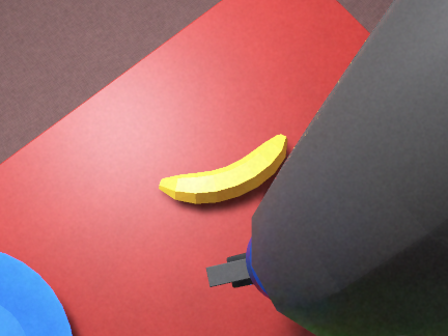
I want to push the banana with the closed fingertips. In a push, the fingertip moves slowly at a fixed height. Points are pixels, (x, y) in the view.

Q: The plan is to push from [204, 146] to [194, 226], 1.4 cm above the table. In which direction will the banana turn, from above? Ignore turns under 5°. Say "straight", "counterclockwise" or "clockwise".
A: counterclockwise
